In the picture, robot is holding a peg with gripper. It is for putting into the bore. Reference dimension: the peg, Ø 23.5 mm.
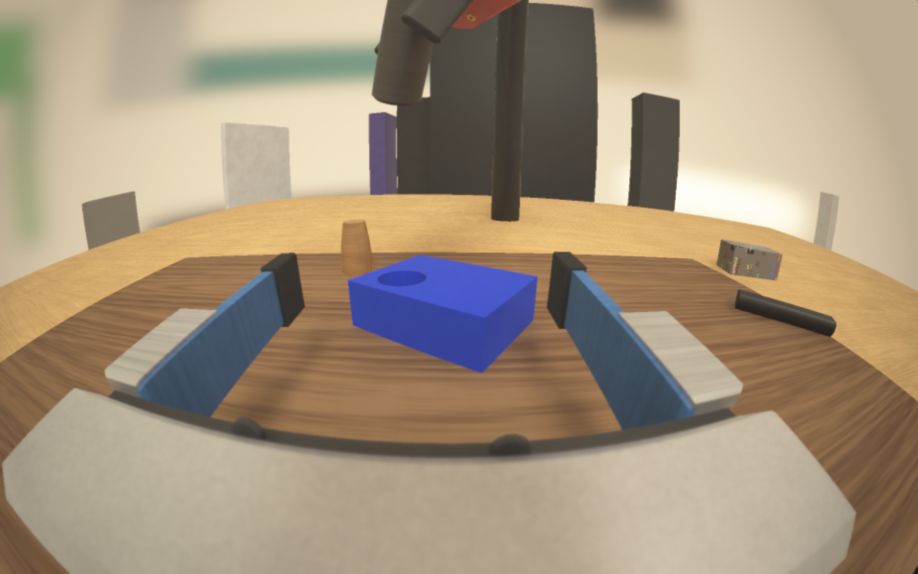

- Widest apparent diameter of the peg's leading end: 41 px
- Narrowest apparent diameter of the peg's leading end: 10 px

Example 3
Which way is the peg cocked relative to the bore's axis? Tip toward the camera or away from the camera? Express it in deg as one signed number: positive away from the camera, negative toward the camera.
26.2

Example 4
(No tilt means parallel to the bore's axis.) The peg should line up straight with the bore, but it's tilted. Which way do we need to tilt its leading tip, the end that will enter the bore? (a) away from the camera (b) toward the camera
b
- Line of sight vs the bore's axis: 71.7°
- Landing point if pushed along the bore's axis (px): (399, 276)
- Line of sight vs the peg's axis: 75.4°
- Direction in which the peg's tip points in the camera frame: [-0.22, 0.70, 0.68]
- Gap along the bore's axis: 86.4 mm

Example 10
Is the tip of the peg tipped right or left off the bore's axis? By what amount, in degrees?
Left, 8.6°

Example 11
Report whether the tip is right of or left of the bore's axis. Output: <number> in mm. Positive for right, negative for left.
-1.1

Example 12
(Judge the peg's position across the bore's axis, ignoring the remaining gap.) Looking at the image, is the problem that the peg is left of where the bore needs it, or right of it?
It's left of it.
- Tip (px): (395, 100)
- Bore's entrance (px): (401, 277)
